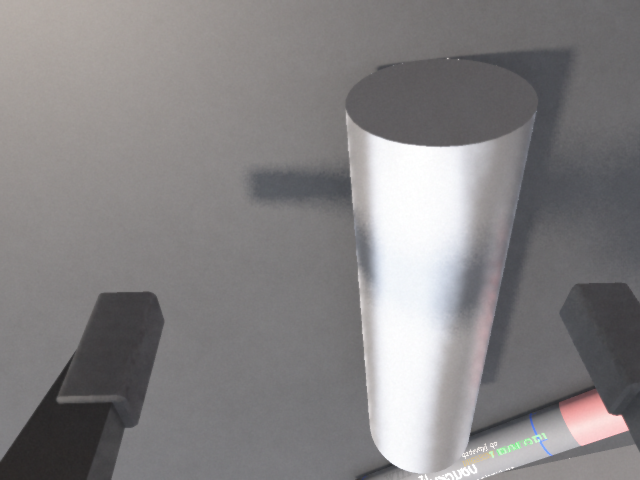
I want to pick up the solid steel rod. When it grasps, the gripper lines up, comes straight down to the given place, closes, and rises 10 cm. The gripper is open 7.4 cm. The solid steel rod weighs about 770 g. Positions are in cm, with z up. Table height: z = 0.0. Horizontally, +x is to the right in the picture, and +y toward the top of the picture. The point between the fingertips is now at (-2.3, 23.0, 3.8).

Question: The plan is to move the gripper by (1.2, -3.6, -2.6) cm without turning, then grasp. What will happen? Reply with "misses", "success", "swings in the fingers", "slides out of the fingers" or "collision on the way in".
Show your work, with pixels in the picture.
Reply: Open fingertips: (255, 319) and (526, 314)
Their height above the table: 1.2 cm
Way in: clear.
The fingers overlap it by 2.1 cm from their tips.
Width at the pads: 3.3 cm
Once gripped, the pads press on it head-on.
Weight: about 770 g
Center of mass: (425, 311), 0.7 cm horizontally from the middle of where it's gripped
The pads can hold that.
Answer: success
